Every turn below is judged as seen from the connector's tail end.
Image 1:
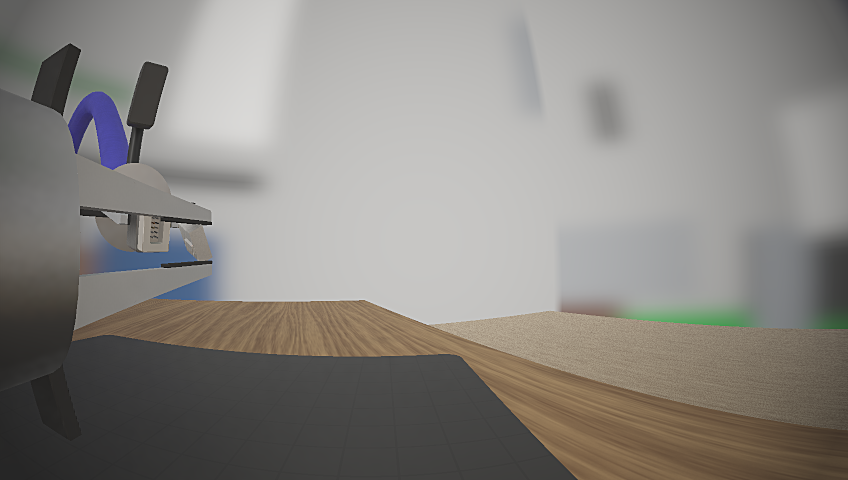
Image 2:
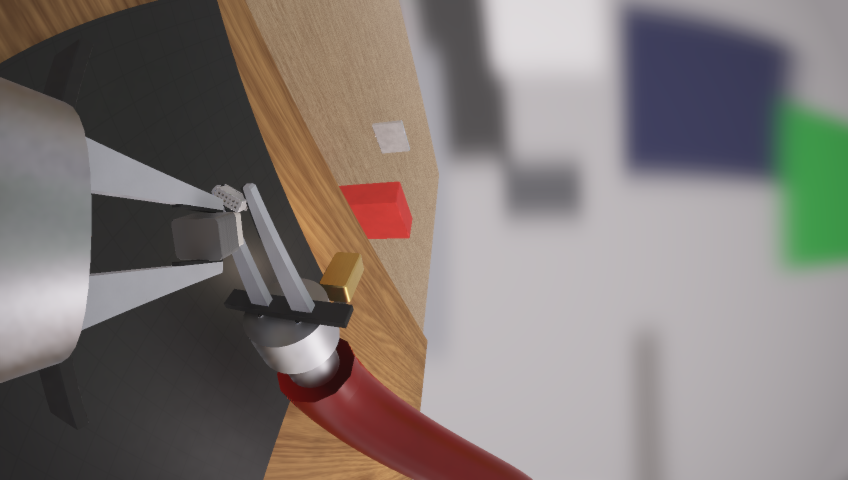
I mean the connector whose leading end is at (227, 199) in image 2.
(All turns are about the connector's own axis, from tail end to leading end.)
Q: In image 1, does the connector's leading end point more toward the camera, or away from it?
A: Away

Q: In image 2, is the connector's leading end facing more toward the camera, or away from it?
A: Toward

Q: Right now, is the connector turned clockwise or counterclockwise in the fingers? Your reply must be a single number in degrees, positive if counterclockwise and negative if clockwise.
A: 30.6
